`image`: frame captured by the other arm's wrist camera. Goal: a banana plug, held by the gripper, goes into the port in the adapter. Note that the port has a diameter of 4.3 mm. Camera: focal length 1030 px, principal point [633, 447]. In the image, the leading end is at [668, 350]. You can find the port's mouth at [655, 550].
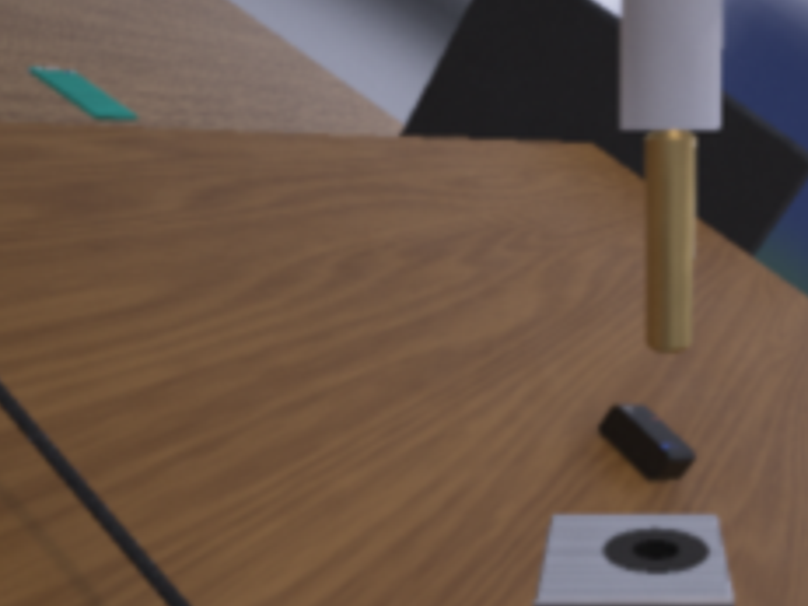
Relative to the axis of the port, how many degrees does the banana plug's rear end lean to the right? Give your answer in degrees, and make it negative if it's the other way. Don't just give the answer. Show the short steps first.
Leading end at [668, 350]
20 mm back along its center line: [670, 103]
If it were straight, that would be at [671, 103]
The difference has a component of 0.7 px to the left
At about 12.61 px/mm, that's 0.7 / 12.61 = 0.1 mm
Its rear end leans asin(0.1 / 20) = 0° that way
Final answer: 0
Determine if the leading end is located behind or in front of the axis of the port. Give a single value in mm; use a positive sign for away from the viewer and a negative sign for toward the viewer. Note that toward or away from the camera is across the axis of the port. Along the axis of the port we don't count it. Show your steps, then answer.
Leading end at [668, 350], port at [655, 550]
Gap along the axis ≈ 17.6 mm
Pushed straight in, it lands at [666, 538]
Its miss has a component of 11.9 px away from the viewer
Scale that way ≈ 4.65 px/mm
Offset = 11.9 / 4.65 = 2.6 mm
Final answer: +2.6
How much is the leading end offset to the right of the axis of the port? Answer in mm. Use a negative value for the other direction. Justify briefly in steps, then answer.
Leading end at [668, 350], port at [655, 550]
Gap along the axis ≈ 17.6 mm
Pushed straight in, it lands at [666, 538]
Its miss has a component of 10.4 px to the right
Scale that way ≈ 11.12 px/mm
Offset = 10.4 / 11.12 = 0.9 mm
Final answer: +0.9
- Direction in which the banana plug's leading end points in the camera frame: [0.00, 0.95, 0.31]
